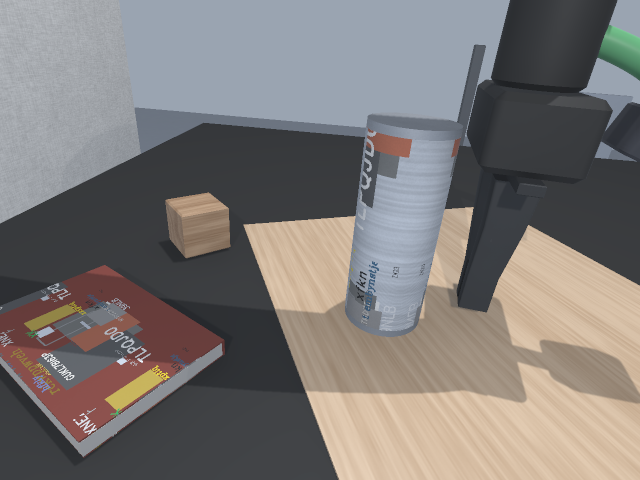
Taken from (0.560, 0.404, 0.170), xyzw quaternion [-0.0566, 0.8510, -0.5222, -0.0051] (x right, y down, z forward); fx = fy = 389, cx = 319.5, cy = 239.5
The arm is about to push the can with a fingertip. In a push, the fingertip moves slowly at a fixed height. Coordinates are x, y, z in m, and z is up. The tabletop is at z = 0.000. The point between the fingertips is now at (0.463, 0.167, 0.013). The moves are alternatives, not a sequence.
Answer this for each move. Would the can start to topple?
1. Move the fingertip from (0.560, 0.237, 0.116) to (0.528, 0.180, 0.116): Yes
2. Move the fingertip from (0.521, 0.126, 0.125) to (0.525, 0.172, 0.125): Yes
